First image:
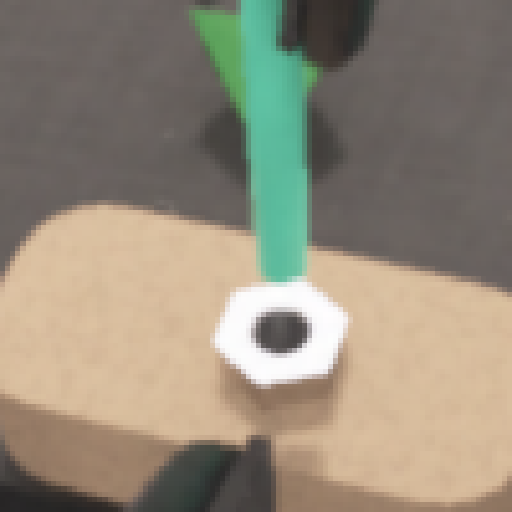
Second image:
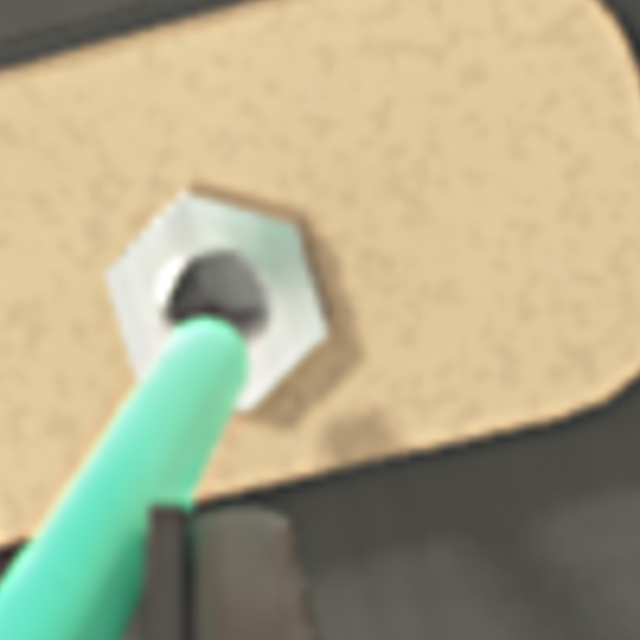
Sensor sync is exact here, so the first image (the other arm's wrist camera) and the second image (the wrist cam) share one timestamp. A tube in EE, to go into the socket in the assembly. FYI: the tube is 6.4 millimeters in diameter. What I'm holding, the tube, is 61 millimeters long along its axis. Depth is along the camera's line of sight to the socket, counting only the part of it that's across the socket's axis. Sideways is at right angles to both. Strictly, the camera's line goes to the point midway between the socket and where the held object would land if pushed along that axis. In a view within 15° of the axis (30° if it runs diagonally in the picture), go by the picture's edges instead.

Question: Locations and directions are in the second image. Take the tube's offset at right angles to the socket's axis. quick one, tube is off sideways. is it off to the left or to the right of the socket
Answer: to the right

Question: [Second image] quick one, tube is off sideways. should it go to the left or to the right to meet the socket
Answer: to the left
